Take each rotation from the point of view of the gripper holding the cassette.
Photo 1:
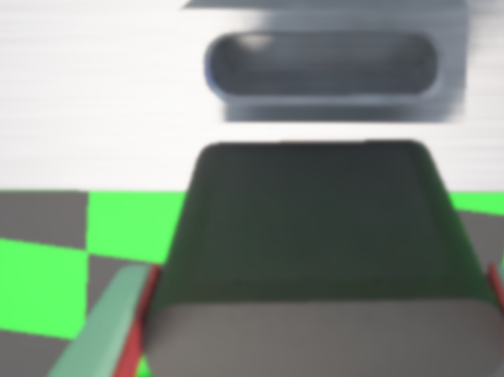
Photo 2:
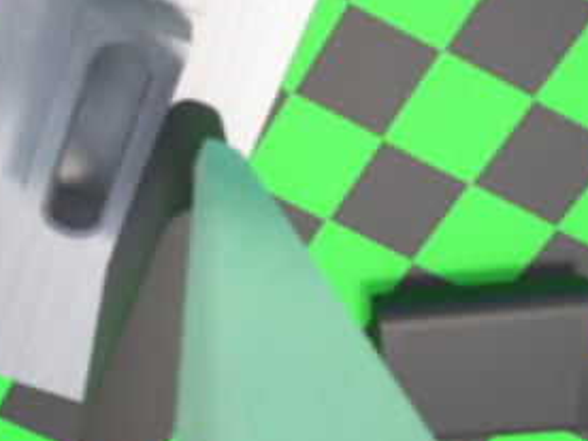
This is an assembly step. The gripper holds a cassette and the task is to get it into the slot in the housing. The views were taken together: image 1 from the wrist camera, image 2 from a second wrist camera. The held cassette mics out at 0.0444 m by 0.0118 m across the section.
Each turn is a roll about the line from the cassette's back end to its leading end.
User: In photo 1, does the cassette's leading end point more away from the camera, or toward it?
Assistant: Away
